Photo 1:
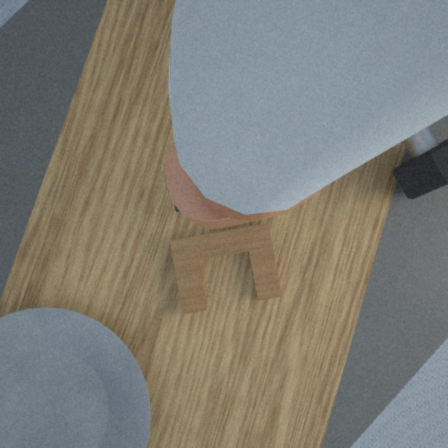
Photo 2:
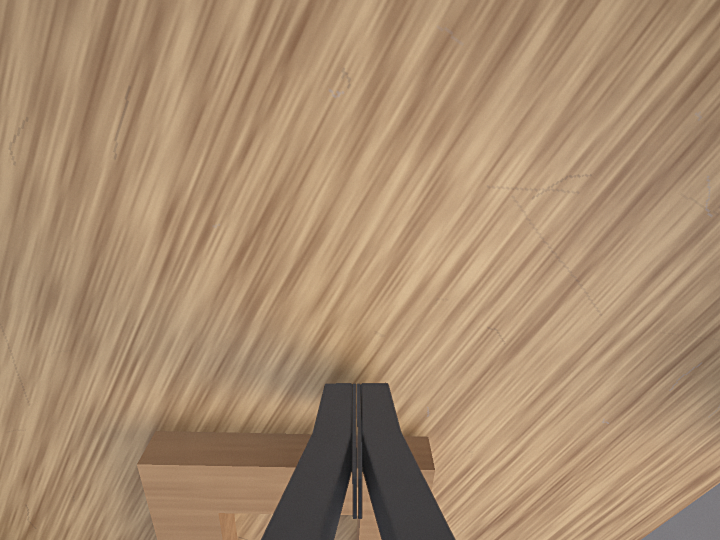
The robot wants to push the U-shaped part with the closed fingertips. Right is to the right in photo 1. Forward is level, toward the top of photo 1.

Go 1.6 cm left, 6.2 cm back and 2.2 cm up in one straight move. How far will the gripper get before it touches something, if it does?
About 1.6 cm
